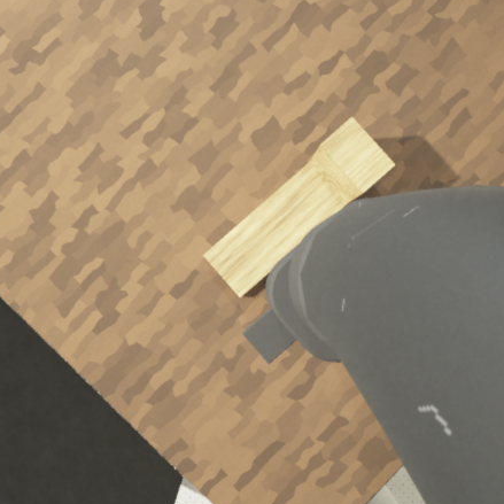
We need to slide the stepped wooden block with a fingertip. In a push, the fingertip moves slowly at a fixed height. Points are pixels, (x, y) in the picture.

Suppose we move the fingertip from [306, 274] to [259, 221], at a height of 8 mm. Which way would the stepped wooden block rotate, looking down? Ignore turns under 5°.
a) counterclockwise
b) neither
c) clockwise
c
